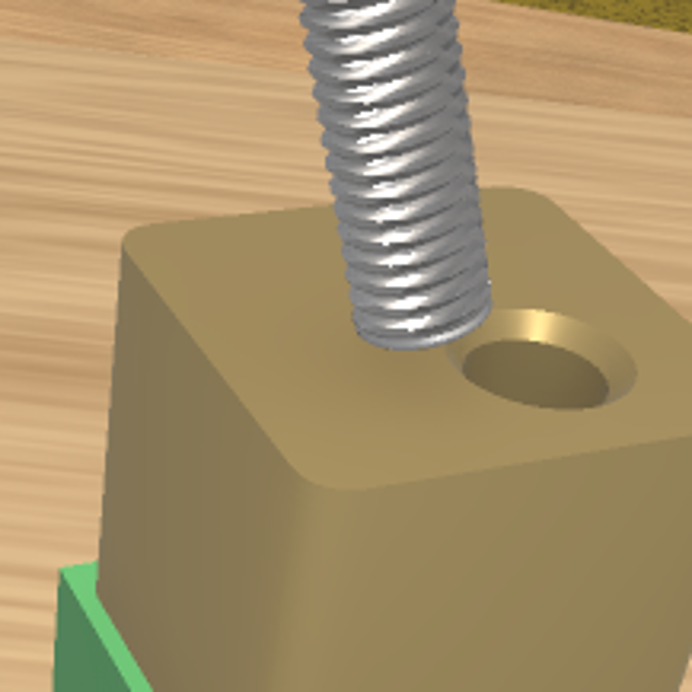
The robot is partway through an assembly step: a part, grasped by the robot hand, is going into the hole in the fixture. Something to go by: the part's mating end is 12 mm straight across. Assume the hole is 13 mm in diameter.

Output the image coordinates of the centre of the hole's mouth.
(540, 357)
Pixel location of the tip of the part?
(423, 317)
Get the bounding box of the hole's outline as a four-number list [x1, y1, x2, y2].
[467, 320, 613, 396]
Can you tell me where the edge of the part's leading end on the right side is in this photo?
(492, 311)
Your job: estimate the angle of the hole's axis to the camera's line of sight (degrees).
61.6 degrees
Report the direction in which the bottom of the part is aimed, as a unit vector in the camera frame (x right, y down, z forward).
[0.22, 0.74, 0.63]
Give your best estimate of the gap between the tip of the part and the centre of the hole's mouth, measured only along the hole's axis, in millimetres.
5 mm
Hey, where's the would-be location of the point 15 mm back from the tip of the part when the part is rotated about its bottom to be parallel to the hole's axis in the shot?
(457, 145)
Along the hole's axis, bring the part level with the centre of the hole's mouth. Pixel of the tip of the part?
(413, 370)
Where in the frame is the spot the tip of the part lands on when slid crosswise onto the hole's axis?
(553, 304)
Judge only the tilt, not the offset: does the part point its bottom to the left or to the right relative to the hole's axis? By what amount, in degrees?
right, 17.6 degrees
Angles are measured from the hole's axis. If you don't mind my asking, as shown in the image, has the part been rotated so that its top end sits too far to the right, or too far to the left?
Its top end sits 17.6° too far to the left.
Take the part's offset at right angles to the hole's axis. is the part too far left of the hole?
yes
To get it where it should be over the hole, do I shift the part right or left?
right
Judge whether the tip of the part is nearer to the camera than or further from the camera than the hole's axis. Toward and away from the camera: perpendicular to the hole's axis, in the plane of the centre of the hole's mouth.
nearer
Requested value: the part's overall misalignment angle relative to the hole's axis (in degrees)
17.7 degrees
